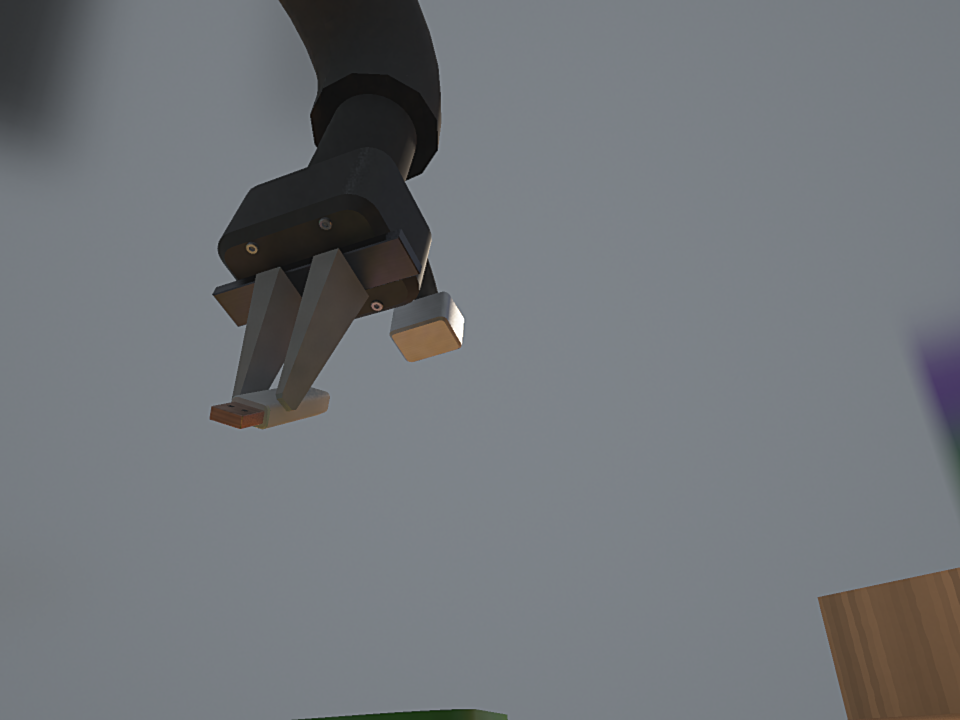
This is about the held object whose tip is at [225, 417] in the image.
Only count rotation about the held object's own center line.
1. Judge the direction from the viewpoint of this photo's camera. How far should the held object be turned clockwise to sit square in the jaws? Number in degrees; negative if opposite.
-26.9

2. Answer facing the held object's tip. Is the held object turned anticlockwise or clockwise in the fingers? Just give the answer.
clockwise

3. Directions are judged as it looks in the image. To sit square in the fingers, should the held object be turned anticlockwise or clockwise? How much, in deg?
26.9° anticlockwise

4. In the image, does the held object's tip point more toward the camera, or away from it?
toward
